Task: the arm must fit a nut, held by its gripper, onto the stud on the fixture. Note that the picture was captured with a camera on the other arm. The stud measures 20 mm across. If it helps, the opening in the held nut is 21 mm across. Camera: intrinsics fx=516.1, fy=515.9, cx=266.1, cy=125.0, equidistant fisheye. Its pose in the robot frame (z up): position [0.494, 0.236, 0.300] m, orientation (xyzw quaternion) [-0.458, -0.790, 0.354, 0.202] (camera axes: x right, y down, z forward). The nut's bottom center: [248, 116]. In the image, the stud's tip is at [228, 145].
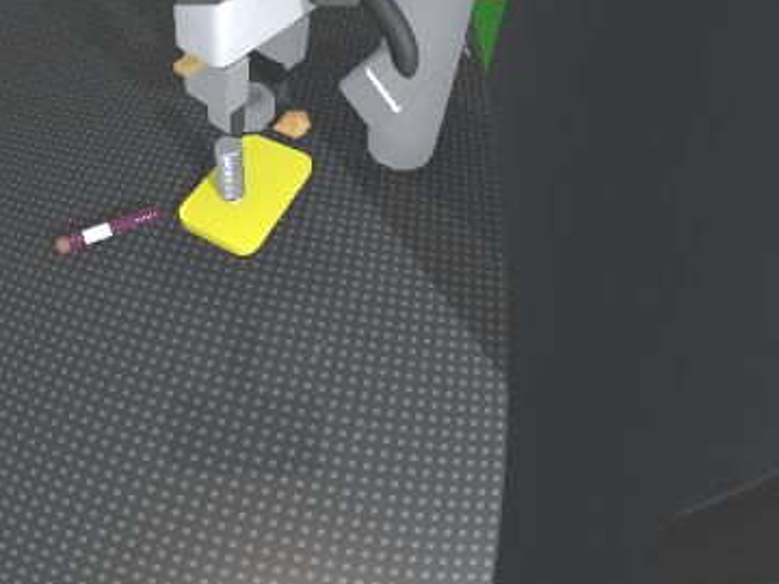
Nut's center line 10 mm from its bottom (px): [246, 104]
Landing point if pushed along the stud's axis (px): [248, 130]
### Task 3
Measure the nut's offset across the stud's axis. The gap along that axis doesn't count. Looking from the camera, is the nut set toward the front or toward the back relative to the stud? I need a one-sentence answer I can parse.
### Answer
It is set toward the back.
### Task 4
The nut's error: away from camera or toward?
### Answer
Away from the camera.
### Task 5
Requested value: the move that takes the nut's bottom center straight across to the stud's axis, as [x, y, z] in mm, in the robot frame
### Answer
[19.2, -4.2, 0.0]
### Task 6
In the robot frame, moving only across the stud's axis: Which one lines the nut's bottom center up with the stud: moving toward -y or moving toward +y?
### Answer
-y
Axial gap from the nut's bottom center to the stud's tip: 0.0128 m
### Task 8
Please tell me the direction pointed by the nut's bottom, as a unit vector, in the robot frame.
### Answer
[0.01, 0.07, -1.00]
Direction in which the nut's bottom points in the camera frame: [0.06, 0.77, 0.63]
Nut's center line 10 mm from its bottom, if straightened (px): [247, 105]
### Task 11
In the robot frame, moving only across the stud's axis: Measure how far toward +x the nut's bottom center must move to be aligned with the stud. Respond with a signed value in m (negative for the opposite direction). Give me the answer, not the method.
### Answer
0.0192
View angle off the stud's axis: 46°
